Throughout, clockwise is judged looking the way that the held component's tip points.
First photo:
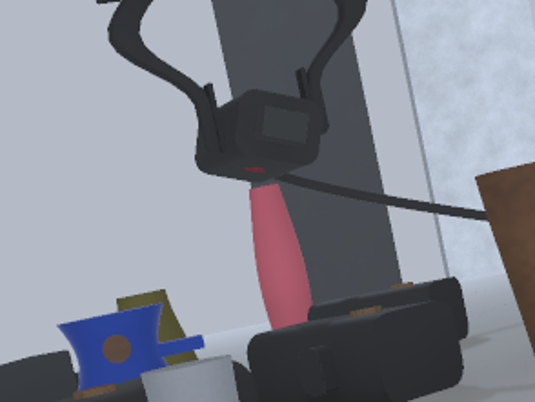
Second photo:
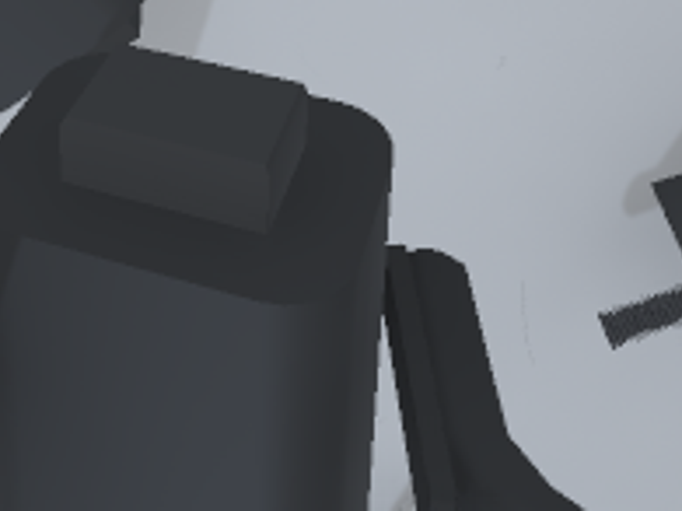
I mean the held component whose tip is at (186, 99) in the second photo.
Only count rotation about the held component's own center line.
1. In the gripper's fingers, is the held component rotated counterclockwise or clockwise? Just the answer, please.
counterclockwise

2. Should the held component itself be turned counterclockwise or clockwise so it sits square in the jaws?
clockwise
